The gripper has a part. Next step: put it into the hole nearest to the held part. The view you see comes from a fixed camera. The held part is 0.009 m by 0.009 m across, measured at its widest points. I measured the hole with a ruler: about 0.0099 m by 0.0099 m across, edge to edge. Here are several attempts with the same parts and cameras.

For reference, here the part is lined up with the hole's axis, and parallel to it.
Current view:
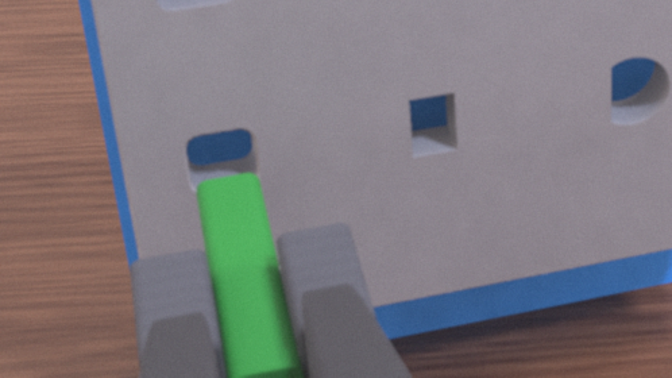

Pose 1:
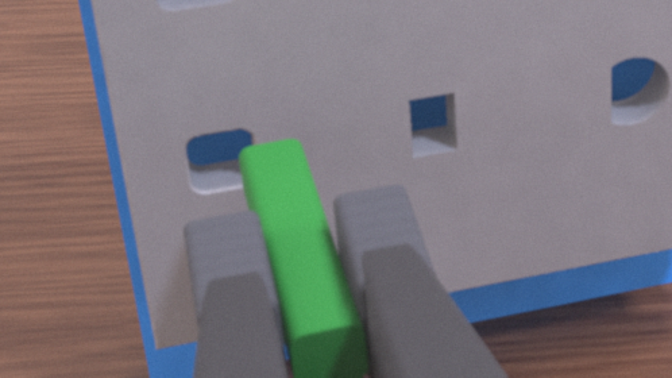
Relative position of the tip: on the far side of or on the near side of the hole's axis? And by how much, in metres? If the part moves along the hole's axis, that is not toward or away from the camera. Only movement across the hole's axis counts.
Near side, 0.0039 m

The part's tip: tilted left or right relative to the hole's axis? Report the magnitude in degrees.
Left, 1.8°

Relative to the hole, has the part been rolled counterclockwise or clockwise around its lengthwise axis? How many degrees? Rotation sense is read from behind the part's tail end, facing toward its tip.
0.0°

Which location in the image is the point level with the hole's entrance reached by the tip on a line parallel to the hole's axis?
(263, 129)
